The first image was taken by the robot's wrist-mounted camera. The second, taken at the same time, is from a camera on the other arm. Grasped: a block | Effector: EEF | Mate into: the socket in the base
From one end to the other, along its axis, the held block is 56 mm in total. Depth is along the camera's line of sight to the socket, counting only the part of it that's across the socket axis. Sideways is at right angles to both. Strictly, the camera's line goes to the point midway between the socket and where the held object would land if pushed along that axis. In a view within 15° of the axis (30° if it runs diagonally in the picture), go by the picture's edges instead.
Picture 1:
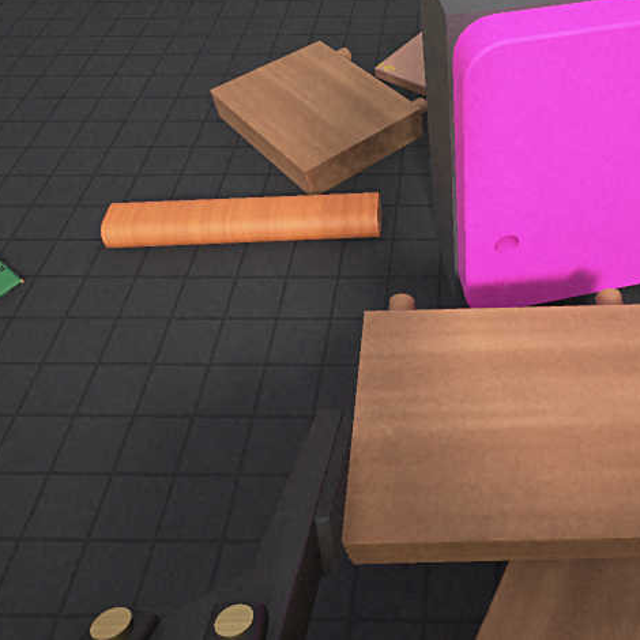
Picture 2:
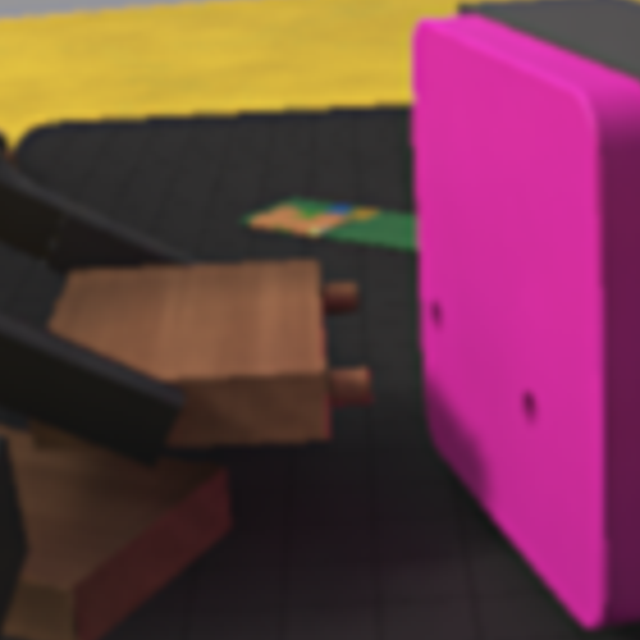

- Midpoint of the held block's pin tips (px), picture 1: (504, 297)
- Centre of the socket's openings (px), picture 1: (599, 226)
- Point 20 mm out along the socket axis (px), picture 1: (632, 289)
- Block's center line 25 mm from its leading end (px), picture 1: (512, 393)
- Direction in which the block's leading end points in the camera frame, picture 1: [-0.02, -0.76, 0.65]
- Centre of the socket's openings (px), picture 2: (480, 360)
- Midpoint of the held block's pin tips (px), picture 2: (363, 339)
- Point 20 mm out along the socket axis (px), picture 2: (362, 377)
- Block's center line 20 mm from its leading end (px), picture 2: (251, 344)
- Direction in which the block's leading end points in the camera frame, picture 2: [0.99, -0.05, 0.10]
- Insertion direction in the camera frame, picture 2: [0.95, -0.09, 0.30]
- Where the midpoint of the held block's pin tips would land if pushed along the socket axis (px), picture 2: (431, 329)
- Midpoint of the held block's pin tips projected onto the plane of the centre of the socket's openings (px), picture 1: (490, 256)
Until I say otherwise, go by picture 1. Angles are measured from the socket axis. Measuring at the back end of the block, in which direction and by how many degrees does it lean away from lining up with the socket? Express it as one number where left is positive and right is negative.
+11°
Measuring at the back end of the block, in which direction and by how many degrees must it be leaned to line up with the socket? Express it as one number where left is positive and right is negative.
-11°
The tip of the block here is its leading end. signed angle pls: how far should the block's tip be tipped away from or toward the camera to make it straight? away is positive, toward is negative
-5°
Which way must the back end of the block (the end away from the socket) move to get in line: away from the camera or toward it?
Away from the camera
